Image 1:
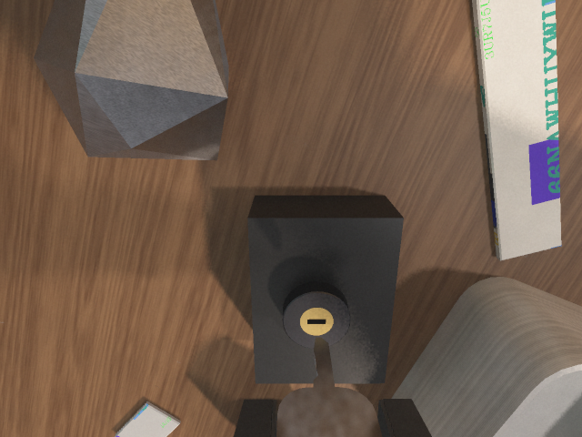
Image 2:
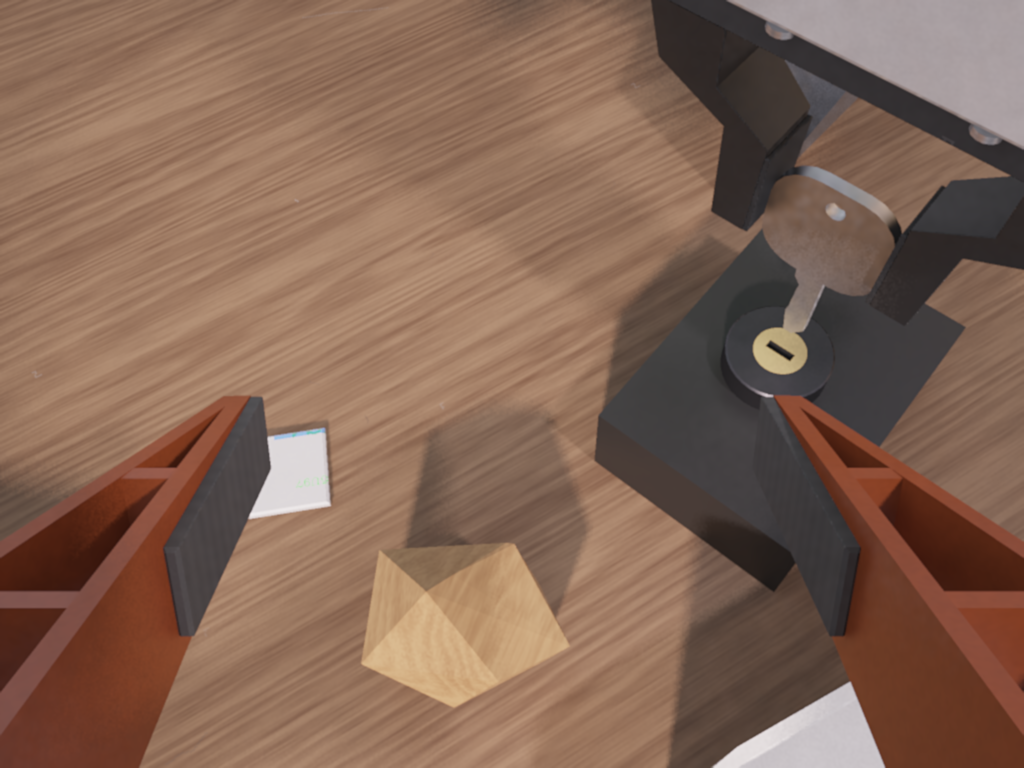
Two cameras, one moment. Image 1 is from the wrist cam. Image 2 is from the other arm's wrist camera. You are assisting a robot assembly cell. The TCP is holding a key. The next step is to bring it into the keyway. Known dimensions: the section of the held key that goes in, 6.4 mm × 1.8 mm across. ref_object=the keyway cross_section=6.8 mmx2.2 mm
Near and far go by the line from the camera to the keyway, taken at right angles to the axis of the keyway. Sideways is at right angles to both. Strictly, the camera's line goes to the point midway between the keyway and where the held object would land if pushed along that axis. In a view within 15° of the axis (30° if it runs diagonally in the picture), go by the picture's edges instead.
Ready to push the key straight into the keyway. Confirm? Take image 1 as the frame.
Yes. It's lined up and straight, so guide it straight in.
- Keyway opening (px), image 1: (316, 321)
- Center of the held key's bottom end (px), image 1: (318, 339)
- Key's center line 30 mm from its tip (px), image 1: (326, 414)
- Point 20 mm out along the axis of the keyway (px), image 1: (320, 360)
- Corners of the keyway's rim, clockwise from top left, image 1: (307, 319), (325, 319), (325, 324), (307, 324)
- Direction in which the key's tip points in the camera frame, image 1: [0.00, -0.35, 0.94]
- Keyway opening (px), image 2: (780, 350)
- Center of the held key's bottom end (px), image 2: (789, 327)
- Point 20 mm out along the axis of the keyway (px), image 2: (799, 304)
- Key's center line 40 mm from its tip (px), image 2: (835, 217)
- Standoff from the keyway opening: 10.1 mm
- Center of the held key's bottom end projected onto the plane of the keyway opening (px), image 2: (779, 350)
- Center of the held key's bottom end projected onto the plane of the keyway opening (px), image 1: (316, 321)

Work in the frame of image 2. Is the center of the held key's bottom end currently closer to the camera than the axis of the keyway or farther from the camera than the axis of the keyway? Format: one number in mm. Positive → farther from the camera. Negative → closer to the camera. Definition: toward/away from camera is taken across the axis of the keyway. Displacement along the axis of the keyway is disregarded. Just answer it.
+0.1

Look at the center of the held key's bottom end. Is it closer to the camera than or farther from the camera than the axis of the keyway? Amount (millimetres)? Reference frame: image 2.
Farther, 0.1 mm
